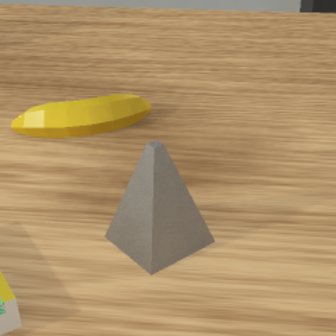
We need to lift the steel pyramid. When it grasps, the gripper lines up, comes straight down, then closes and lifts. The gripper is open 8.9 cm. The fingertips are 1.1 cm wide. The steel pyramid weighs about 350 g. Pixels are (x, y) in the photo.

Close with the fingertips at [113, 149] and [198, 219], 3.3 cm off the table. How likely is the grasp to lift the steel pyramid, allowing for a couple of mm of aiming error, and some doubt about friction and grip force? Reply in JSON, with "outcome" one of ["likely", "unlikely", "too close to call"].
{"outcome": "likely"}
